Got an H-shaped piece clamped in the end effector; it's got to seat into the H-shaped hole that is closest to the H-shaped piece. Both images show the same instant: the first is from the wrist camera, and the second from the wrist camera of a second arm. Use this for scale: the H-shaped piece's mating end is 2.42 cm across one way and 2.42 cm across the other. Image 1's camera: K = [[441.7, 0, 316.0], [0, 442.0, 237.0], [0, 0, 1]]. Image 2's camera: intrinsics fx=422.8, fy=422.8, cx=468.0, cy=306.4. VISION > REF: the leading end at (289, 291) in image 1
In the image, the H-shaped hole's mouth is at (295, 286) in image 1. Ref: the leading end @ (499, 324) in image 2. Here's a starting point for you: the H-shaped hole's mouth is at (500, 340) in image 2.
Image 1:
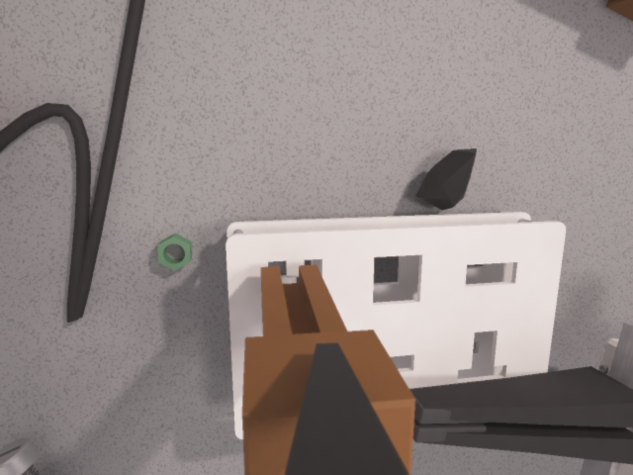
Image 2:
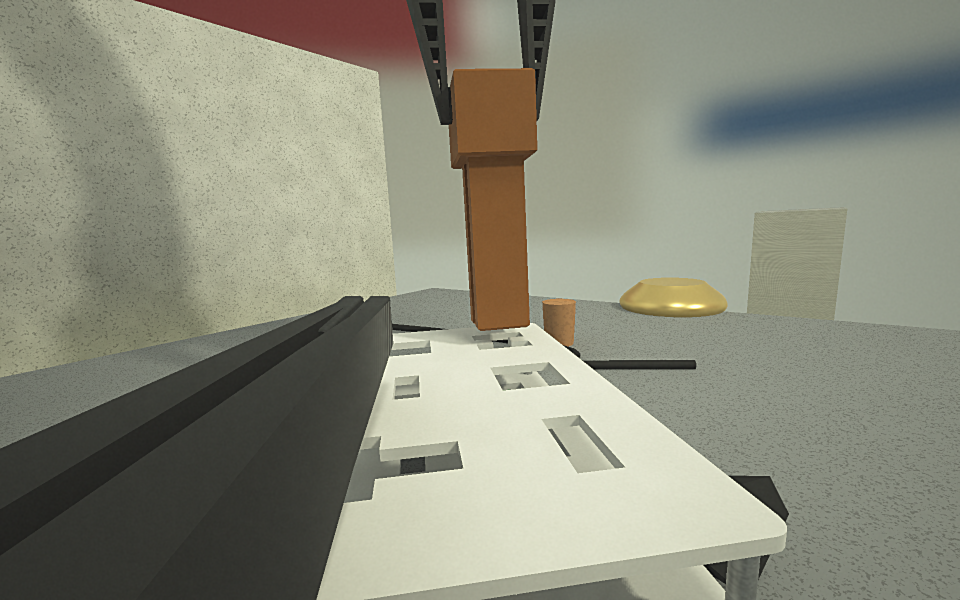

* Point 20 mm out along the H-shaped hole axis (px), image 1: (302, 302)
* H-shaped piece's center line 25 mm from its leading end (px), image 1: (294, 314)
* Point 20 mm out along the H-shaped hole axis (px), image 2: (499, 299)
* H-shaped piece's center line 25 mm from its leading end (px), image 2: (496, 273)
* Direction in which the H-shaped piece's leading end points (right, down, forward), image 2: [0.06, 0.99, 0.15]
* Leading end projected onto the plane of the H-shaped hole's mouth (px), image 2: (499, 338)
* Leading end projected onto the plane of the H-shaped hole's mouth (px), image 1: (287, 286)

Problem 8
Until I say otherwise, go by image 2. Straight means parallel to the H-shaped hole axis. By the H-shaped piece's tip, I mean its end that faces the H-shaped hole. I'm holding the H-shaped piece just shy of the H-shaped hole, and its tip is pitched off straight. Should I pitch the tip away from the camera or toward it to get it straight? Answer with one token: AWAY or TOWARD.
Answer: AWAY

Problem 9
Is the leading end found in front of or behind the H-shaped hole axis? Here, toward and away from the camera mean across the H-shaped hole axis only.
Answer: Behind

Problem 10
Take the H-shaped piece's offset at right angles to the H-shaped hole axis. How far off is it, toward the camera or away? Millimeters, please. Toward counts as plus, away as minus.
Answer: -4 mm
